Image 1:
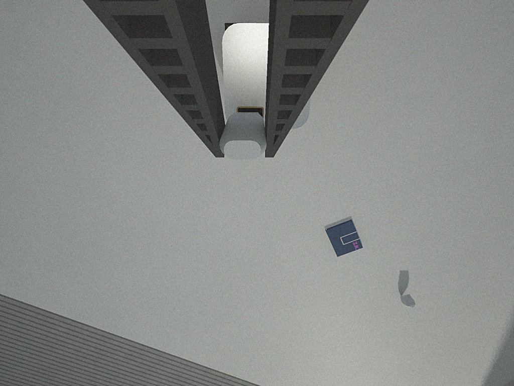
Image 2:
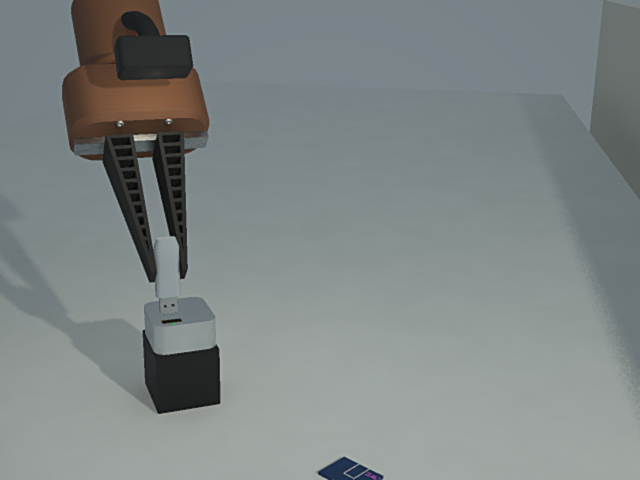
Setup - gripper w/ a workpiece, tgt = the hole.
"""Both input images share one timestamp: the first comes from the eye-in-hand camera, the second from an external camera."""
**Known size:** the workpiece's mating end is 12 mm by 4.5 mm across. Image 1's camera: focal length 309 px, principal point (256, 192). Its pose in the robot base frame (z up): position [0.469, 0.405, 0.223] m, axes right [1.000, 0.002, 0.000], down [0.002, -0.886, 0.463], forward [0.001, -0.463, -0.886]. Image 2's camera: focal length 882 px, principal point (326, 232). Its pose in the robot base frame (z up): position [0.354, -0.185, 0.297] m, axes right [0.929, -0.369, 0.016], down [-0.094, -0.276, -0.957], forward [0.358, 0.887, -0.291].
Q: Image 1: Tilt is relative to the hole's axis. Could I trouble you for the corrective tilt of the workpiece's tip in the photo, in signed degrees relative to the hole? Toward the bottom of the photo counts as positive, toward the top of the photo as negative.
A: -2°
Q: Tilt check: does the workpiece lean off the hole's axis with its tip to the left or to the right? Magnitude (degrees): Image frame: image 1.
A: 0°
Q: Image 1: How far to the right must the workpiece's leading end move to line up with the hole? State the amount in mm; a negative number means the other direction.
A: 1.8
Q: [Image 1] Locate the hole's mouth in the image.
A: (250, 112)
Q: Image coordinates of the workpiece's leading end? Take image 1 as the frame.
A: (246, 116)
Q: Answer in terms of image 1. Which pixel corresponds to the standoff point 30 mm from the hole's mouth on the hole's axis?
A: (248, 129)
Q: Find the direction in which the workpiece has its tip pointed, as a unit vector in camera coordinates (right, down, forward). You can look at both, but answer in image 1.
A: [0.00, -0.44, 0.90]
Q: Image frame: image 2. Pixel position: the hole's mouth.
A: (171, 321)
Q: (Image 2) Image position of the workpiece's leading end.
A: (168, 312)
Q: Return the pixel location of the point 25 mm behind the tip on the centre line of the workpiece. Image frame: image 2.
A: (167, 277)
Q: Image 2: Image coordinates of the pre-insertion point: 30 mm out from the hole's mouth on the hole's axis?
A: (170, 279)
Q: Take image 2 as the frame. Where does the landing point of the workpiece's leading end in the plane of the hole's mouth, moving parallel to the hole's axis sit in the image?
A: (169, 321)
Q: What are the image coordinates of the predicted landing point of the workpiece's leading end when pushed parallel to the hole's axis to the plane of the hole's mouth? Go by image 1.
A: (246, 113)
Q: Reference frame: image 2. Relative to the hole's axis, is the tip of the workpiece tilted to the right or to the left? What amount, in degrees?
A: 0°
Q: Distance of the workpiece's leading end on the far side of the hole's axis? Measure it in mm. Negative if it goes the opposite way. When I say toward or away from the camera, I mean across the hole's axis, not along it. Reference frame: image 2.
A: -0.8
